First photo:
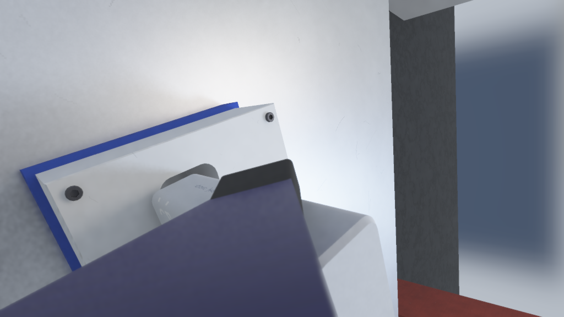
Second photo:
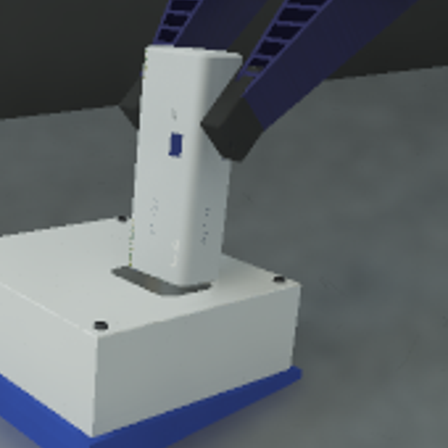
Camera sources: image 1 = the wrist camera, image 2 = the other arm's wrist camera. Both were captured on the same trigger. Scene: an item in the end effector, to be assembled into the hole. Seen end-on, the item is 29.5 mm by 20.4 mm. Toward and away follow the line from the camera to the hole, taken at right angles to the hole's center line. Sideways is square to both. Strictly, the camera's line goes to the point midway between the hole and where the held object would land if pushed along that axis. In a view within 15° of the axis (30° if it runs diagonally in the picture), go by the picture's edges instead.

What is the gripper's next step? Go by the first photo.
Roll the item 2 degrees clockwise, as seen from its tail end. Move the item 3.8 mm up in the image and 3.8 mm away from the camera. Then guide it straight in.
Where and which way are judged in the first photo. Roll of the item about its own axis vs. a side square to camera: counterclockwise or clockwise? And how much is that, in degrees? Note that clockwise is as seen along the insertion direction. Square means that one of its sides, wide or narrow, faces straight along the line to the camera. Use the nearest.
35 degrees clockwise
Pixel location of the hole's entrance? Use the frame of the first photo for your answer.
(199, 209)
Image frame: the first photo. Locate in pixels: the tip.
(188, 216)
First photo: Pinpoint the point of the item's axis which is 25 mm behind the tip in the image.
(221, 232)
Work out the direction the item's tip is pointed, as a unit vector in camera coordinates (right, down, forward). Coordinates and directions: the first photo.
[-0.65, -0.07, 0.75]
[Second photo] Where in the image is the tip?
(172, 274)
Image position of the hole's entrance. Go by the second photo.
(160, 278)
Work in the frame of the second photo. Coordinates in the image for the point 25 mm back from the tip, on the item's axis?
(178, 206)
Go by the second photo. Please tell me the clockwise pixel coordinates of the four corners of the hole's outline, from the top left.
(104, 270), (155, 259), (219, 286), (166, 299)
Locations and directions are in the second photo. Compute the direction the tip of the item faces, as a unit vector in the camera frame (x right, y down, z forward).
[-0.07, 0.95, 0.30]
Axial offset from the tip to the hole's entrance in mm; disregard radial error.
0.6 mm
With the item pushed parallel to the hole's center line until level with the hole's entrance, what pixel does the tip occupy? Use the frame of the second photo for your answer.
(172, 275)
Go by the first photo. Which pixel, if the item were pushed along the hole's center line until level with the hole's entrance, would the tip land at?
(187, 216)
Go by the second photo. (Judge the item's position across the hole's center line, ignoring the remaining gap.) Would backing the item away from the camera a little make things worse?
Yes
